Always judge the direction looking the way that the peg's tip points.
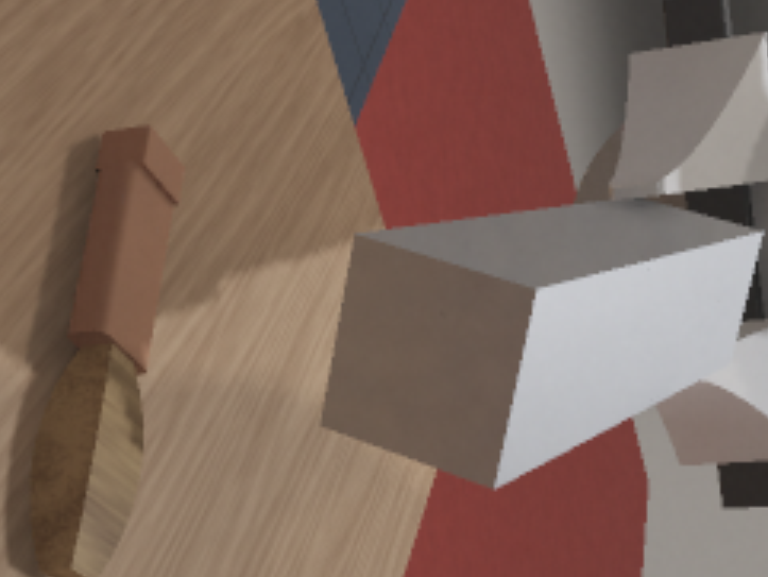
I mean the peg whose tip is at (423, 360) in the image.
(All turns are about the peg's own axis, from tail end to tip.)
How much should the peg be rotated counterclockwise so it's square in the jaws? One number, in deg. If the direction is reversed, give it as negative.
-21
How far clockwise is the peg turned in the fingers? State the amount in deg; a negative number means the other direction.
-21
